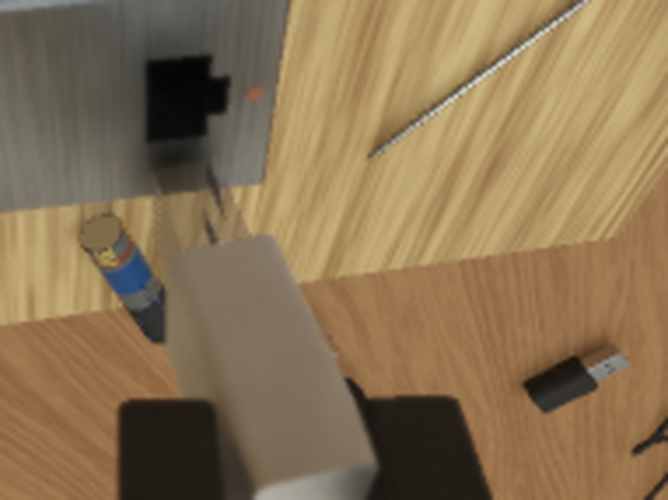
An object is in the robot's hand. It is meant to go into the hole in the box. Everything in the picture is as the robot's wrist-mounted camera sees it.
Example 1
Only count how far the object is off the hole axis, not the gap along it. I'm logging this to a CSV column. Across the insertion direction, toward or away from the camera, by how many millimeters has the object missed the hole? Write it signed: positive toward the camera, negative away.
-12.4

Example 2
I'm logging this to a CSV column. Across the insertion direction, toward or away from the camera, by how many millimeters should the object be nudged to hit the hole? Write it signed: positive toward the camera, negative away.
12.4

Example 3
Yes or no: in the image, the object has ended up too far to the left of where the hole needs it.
Yes

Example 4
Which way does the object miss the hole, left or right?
left

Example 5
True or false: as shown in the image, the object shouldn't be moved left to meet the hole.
True

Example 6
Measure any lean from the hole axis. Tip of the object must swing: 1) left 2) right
2

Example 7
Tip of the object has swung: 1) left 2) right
1
